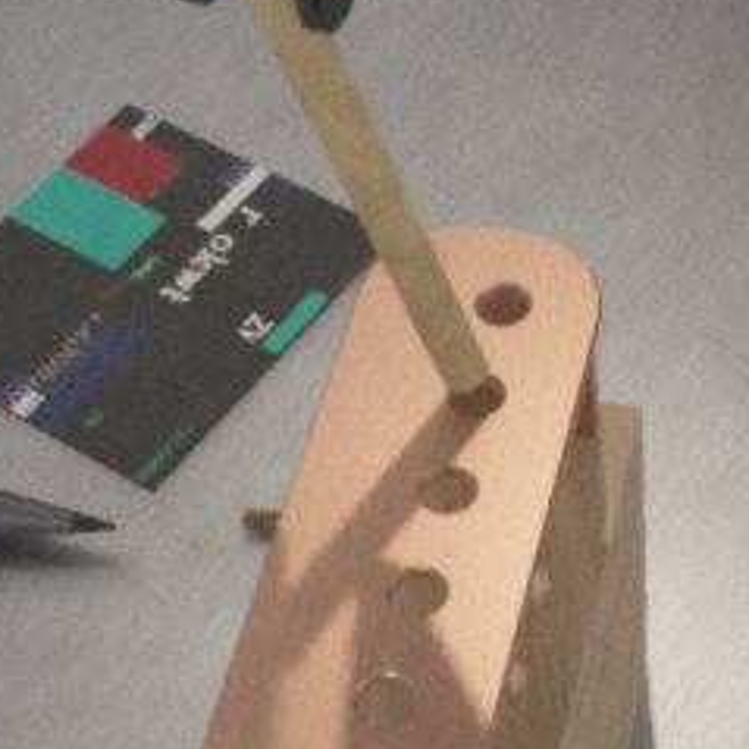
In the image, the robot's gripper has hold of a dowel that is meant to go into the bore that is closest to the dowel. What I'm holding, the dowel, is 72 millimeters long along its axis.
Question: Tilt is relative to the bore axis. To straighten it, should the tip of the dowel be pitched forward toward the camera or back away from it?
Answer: The tip should be pitched back away from the camera.

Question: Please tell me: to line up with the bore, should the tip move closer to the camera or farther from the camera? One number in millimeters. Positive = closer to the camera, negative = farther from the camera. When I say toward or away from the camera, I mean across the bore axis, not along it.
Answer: 0.4

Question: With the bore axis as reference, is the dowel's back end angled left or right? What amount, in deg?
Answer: 15 degrees left
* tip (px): (468, 379)
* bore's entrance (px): (476, 394)
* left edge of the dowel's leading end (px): (452, 385)
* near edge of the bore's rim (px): (479, 415)
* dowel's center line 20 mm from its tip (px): (403, 245)
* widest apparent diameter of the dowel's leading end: 36 px
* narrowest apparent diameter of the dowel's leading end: 22 px
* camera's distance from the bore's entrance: 22.0 cm
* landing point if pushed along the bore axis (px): (470, 392)
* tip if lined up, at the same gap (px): (474, 381)
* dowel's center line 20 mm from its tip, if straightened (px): (450, 255)
